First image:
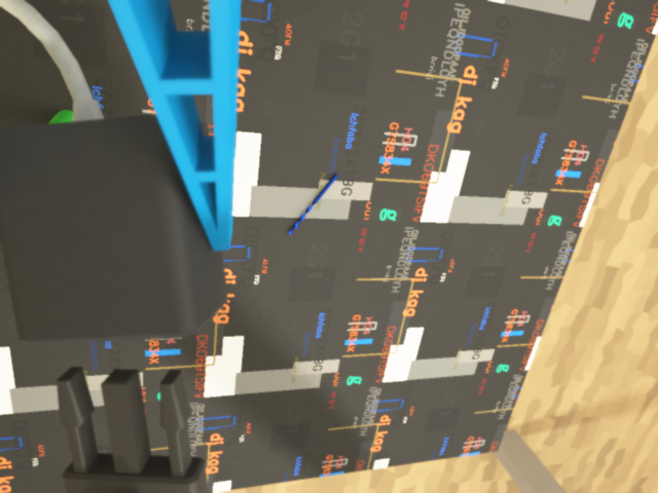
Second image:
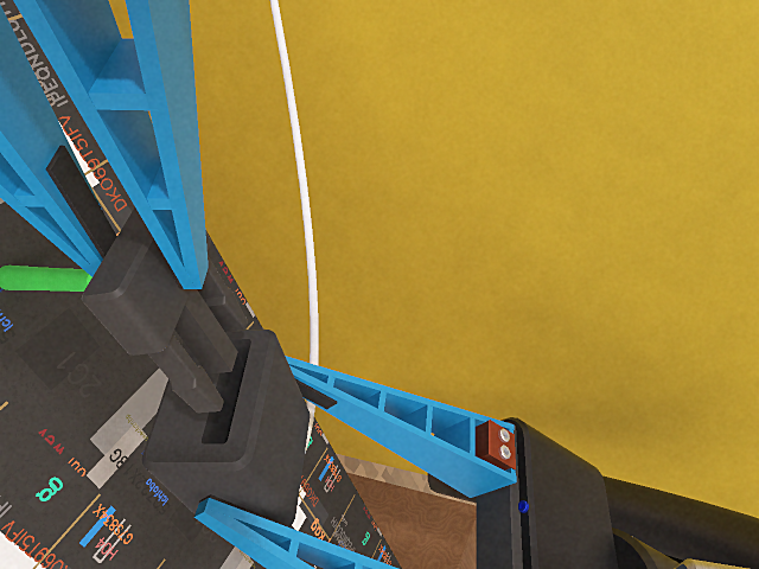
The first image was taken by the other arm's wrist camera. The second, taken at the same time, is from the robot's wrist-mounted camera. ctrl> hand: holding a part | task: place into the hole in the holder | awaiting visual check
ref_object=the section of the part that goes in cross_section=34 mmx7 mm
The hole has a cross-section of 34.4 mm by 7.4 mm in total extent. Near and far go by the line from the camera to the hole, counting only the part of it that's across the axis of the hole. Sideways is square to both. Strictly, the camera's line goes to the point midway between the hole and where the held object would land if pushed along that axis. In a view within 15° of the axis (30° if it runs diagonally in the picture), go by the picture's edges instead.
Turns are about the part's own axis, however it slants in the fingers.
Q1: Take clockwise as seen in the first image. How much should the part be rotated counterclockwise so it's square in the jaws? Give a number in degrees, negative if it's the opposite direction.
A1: -1

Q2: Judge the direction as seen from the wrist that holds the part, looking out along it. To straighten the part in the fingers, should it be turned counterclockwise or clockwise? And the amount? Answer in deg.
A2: 1 deg counterclockwise

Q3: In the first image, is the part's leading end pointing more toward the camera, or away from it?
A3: Toward
